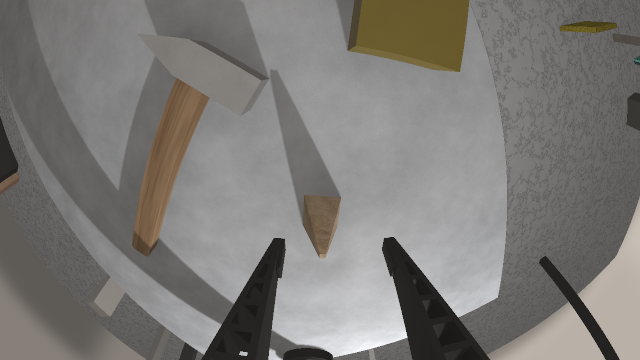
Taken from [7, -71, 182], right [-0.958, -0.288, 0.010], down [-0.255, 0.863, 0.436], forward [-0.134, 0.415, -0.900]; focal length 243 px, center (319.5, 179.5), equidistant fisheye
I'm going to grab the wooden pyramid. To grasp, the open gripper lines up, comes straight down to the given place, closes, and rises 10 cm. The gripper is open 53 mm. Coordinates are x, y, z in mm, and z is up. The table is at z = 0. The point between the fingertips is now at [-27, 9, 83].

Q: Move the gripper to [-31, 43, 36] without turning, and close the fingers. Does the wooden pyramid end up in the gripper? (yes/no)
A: yes
